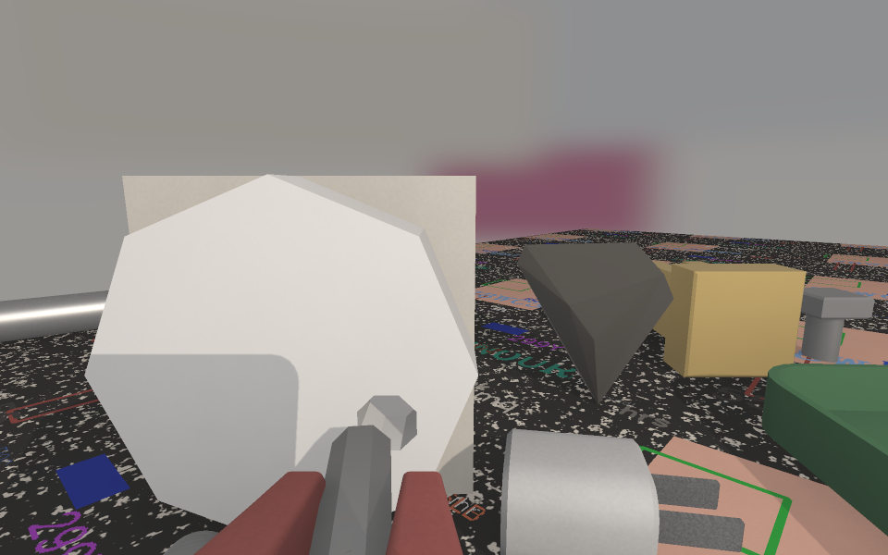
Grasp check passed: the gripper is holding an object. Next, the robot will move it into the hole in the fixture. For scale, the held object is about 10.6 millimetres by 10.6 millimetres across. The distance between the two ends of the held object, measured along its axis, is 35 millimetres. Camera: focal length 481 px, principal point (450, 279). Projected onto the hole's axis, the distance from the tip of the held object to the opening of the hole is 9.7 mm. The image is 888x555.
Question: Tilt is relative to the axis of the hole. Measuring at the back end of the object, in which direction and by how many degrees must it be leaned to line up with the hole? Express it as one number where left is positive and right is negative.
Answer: +7°

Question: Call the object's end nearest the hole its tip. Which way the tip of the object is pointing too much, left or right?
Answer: It points too much to the left.

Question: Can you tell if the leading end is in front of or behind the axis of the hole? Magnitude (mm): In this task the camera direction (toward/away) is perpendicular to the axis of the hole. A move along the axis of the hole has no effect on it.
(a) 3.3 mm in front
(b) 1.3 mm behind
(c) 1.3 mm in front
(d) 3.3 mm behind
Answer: b
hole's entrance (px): (387, 423)
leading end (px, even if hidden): (362, 450)
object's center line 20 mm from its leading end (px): (354, 527)
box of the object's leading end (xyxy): [335, 426, 388, 473]
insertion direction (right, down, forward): [0.00, -0.19, 0.98]
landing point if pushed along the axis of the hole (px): (370, 424)
